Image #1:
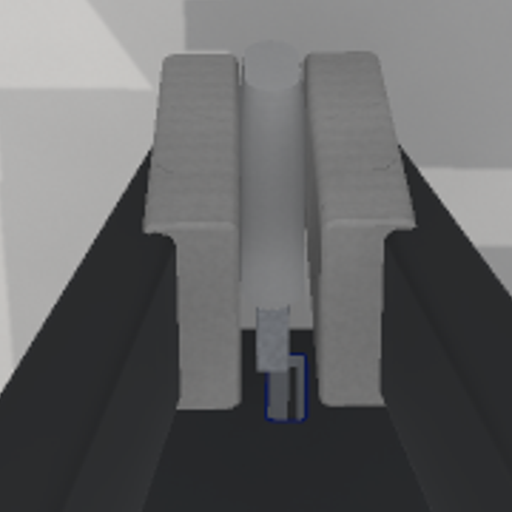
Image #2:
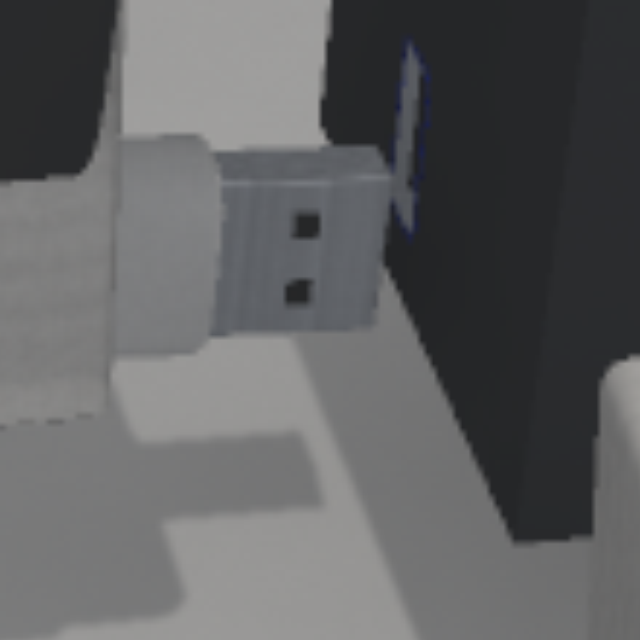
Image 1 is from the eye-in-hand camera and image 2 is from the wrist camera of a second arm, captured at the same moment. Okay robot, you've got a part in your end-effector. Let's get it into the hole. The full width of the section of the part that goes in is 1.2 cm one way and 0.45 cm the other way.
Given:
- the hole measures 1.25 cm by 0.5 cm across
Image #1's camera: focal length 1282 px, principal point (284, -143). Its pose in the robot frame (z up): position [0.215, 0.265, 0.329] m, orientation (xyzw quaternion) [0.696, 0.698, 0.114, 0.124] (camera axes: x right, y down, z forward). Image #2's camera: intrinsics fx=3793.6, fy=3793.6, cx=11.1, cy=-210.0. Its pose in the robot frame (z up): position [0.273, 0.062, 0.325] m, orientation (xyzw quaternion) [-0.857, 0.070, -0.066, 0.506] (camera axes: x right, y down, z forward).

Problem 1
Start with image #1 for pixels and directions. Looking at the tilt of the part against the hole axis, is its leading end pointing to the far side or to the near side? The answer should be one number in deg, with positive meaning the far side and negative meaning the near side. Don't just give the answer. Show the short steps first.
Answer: If it were straight, the part would be seen about 50° from end-on
It's seen about 48° from end-on
Its rear end leans 50 - 48 = 2° to the near side, so its leading end points to the far side
So: 2
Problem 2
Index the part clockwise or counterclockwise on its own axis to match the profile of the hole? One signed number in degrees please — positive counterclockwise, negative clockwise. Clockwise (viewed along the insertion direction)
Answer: -3
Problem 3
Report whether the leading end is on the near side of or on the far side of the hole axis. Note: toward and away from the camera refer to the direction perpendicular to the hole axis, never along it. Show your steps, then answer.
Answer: Image #1: leading end at (272, 341), hole at (286, 386)
Image #2: leading end at (376, 237), hole at (409, 139)
Let g be the gap along the axis, d the offset away from image #1's camera, and s the offset to the right in image #1
s ≈ -2.1 mm
In image #1 it looks 5.9 mm out along the axis: 0.75 g + 0.67 d = 5.9
In image #2 it looks 6.4 mm across the axis (down is positive): 0.83 d - 0.56 s = 6.4
Solving: g = 2.2 mm, d = 6.3 mm
So: Far side
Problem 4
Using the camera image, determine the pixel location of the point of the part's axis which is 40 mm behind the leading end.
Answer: (271, 103)
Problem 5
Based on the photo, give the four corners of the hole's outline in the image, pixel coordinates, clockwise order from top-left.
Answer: (269, 354), (304, 355), (304, 419), (267, 419)
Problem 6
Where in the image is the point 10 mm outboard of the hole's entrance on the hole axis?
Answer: (286, 327)
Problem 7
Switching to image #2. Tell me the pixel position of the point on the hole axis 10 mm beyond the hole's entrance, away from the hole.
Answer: (264, 149)
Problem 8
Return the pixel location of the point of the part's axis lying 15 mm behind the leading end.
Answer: (158, 246)
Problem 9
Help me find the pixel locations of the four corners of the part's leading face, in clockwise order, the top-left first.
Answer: (376, 142), (395, 178), (375, 331), (357, 294)
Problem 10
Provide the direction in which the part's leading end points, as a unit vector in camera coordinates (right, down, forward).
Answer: [0.98, -0.02, 0.20]
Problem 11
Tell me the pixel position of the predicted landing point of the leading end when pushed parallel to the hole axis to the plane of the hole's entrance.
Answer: (409, 234)
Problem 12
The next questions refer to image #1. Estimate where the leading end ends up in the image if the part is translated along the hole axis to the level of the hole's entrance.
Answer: (272, 354)
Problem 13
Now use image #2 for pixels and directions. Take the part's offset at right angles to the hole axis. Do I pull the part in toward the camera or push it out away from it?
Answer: Pull it in toward the camera, 1.9 mm.
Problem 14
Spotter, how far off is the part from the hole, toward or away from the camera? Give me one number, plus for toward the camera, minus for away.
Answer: -1.9 mm
